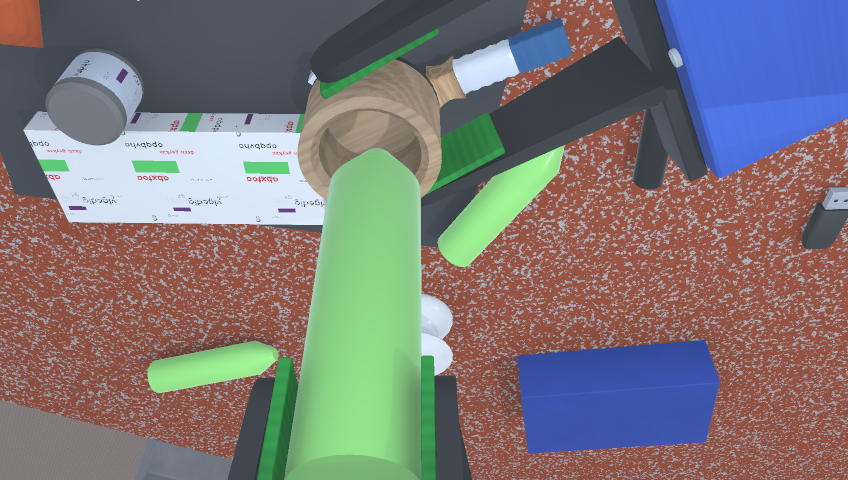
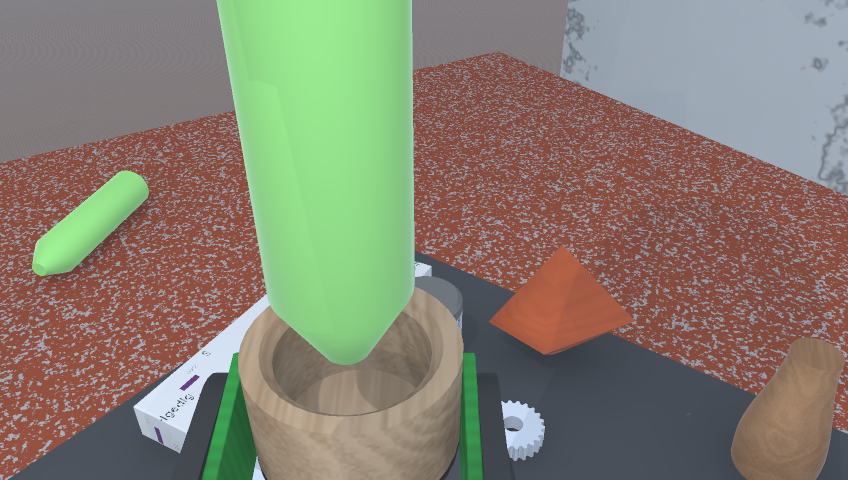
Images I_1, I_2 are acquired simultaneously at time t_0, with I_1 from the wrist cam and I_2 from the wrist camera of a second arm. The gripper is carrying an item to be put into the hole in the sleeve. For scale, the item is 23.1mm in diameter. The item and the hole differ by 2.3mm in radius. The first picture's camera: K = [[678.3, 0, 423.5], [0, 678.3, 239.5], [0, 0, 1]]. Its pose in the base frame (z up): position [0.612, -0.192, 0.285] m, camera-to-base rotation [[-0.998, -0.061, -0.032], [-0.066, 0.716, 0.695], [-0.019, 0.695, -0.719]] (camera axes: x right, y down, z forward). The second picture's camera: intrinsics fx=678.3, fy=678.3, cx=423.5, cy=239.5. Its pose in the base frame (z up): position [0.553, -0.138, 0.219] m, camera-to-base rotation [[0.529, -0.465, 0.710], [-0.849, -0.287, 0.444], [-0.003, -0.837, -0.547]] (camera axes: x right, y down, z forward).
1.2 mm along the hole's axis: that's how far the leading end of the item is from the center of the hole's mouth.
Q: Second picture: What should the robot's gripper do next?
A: Shift the item 2 mm farther from the camera. Then guide it straight in.
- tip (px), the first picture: (377, 160)
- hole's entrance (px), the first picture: (369, 159)
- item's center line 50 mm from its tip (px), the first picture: (366, 301)
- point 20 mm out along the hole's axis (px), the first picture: (365, 207)
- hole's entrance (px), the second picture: (352, 344)
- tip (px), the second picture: (347, 347)
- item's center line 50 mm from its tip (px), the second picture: (321, 60)
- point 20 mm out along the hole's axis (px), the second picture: (344, 250)
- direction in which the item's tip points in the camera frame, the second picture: [0.00, 0.82, 0.57]
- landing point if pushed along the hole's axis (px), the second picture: (347, 352)
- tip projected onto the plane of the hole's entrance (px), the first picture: (377, 157)

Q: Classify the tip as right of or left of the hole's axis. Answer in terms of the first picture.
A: right
